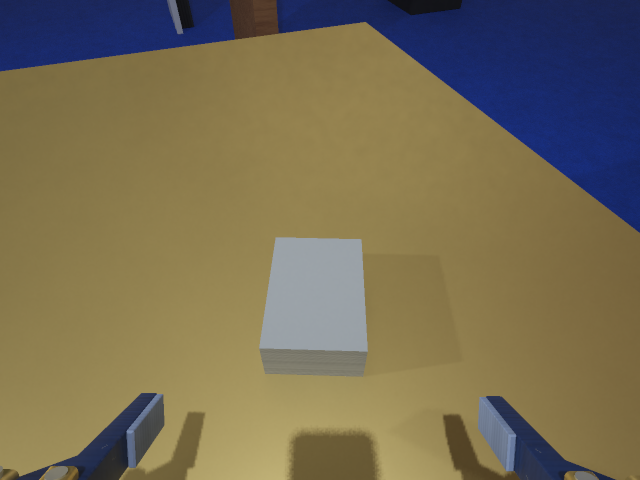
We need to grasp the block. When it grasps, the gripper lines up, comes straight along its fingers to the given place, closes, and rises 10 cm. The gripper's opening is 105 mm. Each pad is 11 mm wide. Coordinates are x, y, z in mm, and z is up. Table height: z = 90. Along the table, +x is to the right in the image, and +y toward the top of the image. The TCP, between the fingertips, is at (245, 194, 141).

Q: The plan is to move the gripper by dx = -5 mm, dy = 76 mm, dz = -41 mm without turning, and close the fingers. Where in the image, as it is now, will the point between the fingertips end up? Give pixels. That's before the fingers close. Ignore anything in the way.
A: (312, 294)

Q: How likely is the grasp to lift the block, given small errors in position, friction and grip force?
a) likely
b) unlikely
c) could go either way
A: a

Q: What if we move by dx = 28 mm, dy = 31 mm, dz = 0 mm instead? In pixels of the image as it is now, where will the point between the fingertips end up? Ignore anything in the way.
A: (392, 328)

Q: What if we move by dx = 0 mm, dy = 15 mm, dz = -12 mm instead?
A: (320, 381)
